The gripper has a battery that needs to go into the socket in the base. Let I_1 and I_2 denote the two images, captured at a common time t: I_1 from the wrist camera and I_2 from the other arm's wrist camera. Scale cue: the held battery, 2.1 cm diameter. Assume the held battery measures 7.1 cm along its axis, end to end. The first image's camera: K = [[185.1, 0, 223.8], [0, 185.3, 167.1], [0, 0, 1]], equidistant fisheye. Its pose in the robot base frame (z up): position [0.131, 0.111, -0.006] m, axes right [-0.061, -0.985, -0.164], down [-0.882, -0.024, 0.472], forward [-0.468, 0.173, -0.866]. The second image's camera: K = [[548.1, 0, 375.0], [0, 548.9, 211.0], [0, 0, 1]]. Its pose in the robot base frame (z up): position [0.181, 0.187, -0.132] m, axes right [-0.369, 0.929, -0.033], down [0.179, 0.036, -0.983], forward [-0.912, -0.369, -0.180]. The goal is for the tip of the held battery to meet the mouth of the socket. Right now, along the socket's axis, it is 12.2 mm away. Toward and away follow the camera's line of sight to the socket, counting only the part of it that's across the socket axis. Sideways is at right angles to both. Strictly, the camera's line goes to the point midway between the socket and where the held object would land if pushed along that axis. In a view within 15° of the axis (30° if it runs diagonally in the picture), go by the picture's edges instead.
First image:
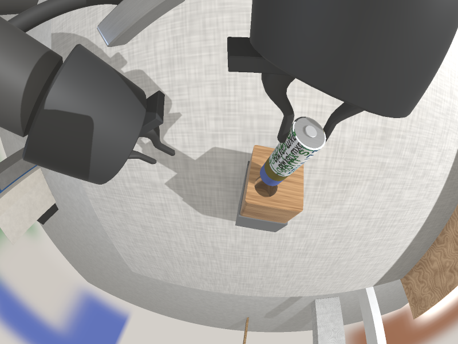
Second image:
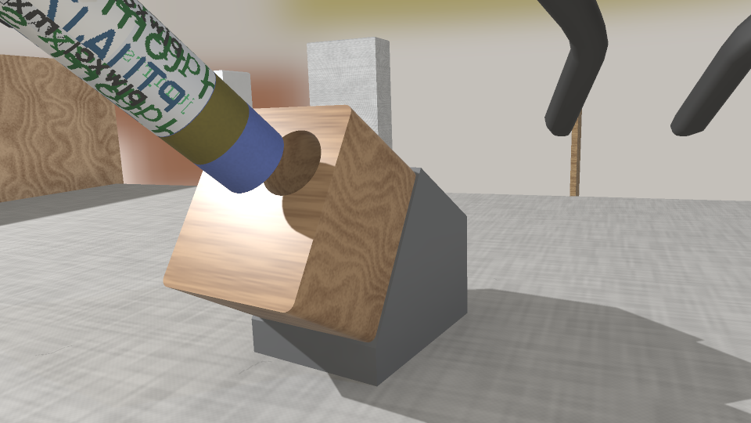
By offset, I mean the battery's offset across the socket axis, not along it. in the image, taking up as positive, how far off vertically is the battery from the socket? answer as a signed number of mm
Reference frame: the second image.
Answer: -6 mm
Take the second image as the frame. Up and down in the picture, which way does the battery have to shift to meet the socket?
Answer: Up
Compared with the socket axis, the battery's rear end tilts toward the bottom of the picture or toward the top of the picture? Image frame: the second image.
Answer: up
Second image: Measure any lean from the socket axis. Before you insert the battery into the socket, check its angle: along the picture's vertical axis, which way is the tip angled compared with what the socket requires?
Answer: Down
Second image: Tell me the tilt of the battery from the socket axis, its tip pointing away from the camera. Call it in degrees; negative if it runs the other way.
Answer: -8
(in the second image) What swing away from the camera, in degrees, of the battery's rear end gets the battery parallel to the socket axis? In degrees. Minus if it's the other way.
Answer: -8
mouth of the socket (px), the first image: (266, 185)
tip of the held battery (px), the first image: (271, 174)
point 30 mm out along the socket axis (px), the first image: (274, 169)
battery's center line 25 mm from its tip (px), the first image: (281, 163)
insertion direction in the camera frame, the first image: [-0.02, 0.49, 0.87]
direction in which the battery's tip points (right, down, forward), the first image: [-0.08, 0.35, 0.93]
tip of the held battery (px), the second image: (254, 162)
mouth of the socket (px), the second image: (290, 162)
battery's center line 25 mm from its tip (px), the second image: (188, 105)
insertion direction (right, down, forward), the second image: [0.47, 0.37, 0.80]
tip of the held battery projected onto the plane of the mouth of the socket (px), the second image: (281, 180)
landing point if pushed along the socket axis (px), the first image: (268, 180)
